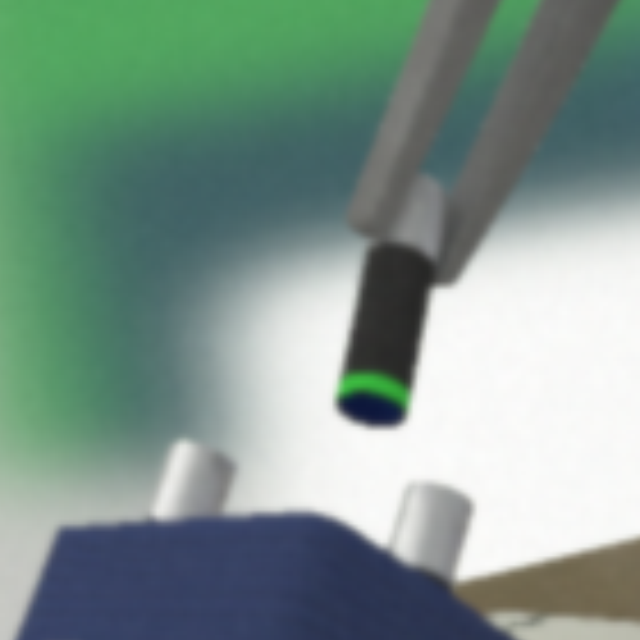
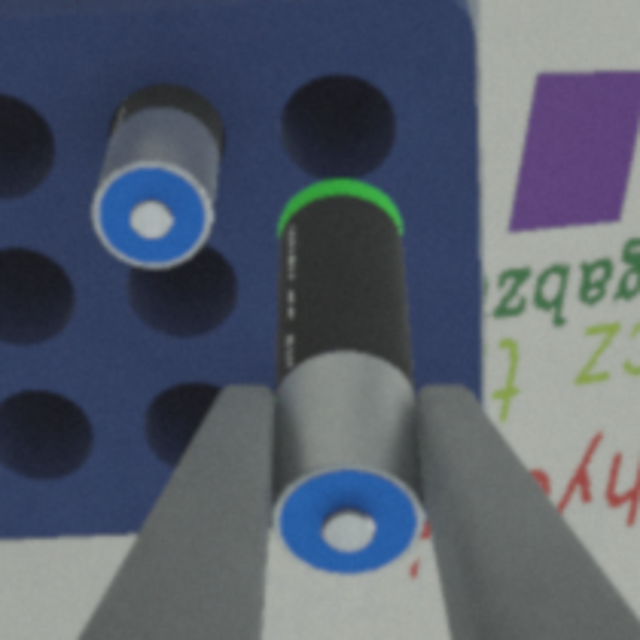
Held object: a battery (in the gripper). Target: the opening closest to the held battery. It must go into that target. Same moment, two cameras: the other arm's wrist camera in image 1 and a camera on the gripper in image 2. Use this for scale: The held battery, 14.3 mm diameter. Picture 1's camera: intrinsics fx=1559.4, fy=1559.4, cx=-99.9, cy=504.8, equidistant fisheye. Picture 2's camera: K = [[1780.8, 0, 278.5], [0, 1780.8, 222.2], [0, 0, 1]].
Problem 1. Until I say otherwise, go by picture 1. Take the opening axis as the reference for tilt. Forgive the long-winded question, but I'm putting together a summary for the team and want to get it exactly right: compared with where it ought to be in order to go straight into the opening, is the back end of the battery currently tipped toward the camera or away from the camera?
Away

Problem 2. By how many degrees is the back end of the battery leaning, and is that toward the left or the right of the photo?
4.4°, toward the left.

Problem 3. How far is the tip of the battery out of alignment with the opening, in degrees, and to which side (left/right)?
4.4 degrees, right

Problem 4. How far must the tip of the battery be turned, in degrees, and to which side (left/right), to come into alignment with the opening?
4.4 degrees, left
